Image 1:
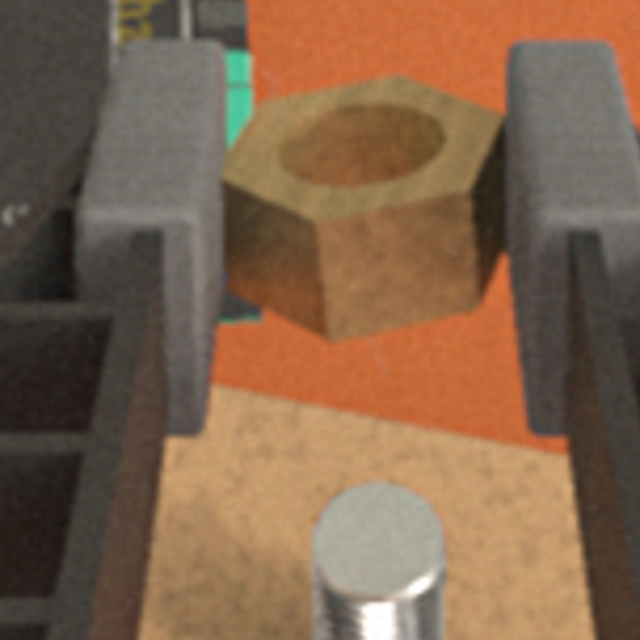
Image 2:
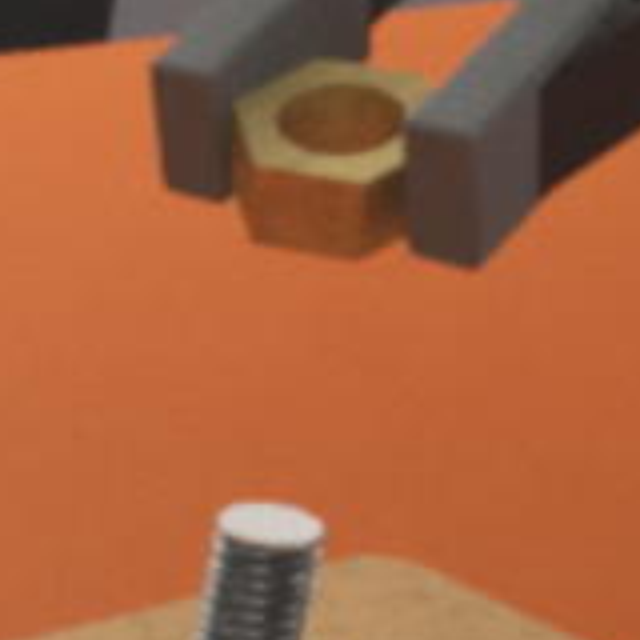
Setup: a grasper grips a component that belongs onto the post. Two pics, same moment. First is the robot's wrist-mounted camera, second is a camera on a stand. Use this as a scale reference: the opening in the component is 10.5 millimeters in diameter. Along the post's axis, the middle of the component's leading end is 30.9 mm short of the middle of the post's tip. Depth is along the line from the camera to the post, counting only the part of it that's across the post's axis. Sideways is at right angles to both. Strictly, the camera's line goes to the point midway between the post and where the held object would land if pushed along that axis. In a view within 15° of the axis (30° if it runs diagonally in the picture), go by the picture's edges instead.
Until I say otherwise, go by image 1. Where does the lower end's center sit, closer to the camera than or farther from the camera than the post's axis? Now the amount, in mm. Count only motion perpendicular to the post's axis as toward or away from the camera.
1 mm farther

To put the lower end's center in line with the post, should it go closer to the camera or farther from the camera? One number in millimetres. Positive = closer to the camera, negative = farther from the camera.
1

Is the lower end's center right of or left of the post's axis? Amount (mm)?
0 mm

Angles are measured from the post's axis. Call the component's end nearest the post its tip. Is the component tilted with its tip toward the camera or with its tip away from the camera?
It's tilted 21° with its tip toward the camera.

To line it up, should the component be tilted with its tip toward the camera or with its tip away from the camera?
Tilt it 21° with its tip away from the camera.

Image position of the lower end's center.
[372, 263]

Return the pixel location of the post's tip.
[379, 538]

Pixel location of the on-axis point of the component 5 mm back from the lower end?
[365, 193]

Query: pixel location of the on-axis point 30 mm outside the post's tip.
[380, 279]

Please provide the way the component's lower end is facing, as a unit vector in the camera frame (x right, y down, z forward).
[0.09, 0.92, 0.37]

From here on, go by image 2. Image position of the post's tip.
[271, 522]

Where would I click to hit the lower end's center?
[334, 201]

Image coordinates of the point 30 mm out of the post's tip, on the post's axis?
[331, 208]

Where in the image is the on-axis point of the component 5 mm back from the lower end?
[338, 153]

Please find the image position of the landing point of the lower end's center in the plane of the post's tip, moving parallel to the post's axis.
[272, 526]

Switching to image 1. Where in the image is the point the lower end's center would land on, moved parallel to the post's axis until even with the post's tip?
[372, 530]

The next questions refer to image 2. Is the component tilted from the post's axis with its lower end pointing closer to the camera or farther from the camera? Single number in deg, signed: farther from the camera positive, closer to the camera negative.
21

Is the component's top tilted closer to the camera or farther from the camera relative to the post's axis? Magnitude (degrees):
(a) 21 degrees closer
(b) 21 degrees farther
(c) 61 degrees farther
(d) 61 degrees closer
a
